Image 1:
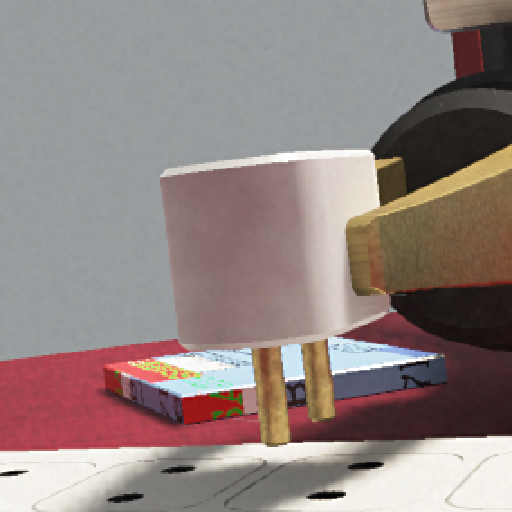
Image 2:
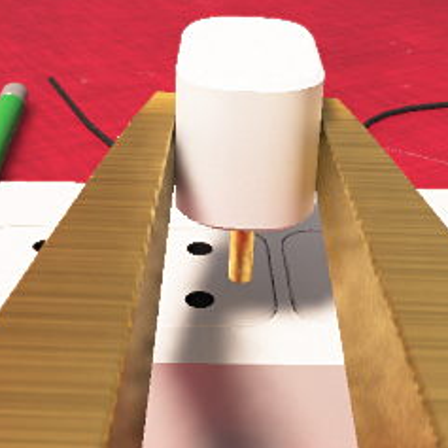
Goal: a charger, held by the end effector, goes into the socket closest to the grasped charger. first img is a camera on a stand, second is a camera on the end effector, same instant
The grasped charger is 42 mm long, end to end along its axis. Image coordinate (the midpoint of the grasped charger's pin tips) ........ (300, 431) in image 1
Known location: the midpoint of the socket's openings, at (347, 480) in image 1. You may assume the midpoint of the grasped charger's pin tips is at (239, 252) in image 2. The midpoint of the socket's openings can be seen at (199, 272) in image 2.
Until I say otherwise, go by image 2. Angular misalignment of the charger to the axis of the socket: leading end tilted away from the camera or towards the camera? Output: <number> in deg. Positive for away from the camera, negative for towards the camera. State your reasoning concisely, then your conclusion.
If it were straight, the charger would be seen about 60° from end-on
It's seen about 60° from end-on
Its rear end leans 60 - 60 = 0°
So: 0
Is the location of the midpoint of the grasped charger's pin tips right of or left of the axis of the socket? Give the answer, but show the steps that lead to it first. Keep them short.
Leading end at (239, 252), socket at (199, 272)
Gap along the axis ≈ 6.8 mm
Pushed straight in, it lands at (238, 282)
Its miss has a component of 39.3 px right
Scale that way ≈ 5.03 px/mm
Offset = 39.3 / 5.03 = 7.8 mm
So: Right
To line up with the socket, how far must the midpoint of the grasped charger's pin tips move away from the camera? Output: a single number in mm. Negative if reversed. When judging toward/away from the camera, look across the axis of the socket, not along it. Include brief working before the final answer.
Image 2: leading end at (239, 252), socket at (199, 272)
Image 1: leading end at (300, 431), socket at (347, 480)
Let g be the gap along the axis, d the offset away from image 2's camera, and s the offset to the right in image 2
s ≈ 7.8 mm
In image 2 it looks 4.1 mm out along the axis: 0.85 g + 0.53 d - 0.01 s = 4.1
In image 1 it looks 7.9 mm out along the axis: 0.98 g - 0.2 d + 0.08 s = 7.9
Solving: g = 6.8 mm, d = -3.0 mm
So: 3.0
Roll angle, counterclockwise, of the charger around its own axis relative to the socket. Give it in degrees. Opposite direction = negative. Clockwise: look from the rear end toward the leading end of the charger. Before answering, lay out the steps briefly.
Across its leading end, its midline runs from (229, 251) to (250, 252)
Matched to the socket, that would run from (229, 252) to (250, 252)
So it's rolled about 2° clockwise
So: -2
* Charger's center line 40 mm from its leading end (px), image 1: (271, 171)
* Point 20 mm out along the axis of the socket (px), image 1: (332, 345)
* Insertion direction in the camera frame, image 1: [0.11, 0.99, 0.01]
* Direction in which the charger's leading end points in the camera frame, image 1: [0.11, 0.99, 0.01]
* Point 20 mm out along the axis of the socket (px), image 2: (202, 182)
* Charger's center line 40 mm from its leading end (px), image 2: (249, 55)
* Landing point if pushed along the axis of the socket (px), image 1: (305, 475)
